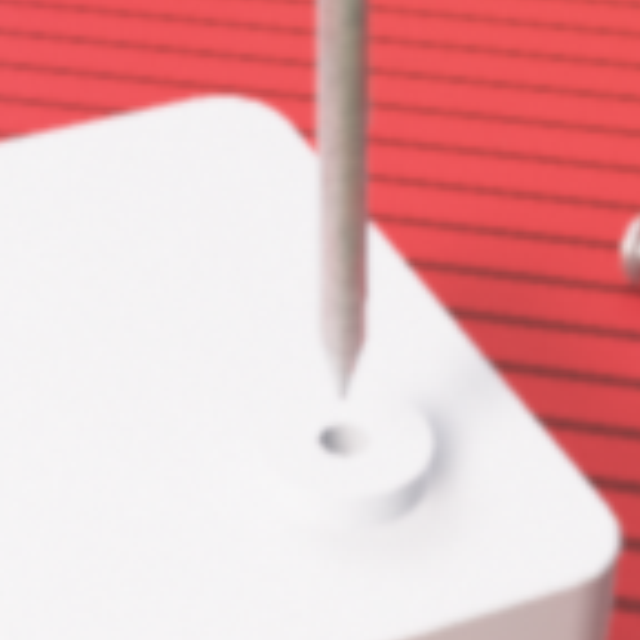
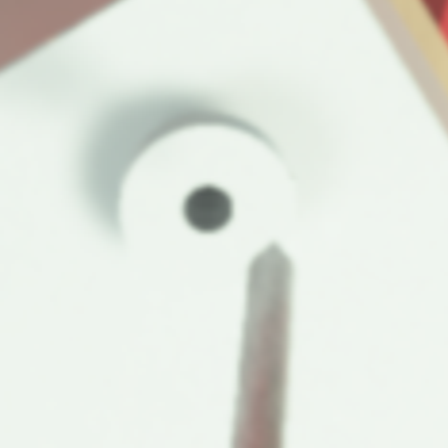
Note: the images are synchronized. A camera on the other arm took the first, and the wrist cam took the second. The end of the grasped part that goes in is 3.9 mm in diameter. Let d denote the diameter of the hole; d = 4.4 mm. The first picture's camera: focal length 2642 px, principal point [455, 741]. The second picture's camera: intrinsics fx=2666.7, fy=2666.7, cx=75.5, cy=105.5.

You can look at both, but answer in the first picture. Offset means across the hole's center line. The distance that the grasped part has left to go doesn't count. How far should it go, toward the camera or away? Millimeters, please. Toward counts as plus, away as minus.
-5.1 mm

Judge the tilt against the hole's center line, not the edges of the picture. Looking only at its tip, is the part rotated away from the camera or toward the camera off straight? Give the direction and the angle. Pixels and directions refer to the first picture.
Toward the camera, 5°

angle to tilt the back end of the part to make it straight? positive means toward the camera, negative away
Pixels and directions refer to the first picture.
+5°

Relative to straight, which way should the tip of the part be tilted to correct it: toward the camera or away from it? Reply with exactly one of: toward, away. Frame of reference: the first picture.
away
